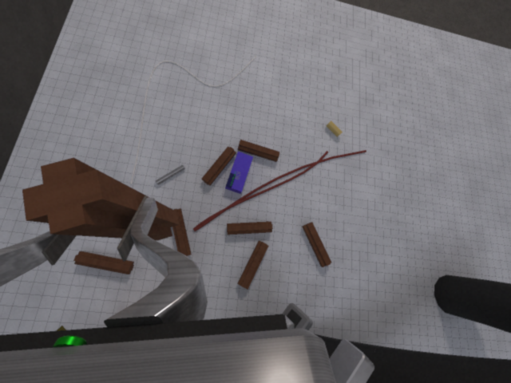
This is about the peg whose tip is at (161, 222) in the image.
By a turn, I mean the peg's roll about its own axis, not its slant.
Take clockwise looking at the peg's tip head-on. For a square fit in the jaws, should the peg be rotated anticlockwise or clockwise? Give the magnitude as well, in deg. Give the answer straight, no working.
15 degrees anticlockwise

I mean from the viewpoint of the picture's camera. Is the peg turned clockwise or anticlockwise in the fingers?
anticlockwise

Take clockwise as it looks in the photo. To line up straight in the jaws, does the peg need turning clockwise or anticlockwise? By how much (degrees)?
15 degrees clockwise
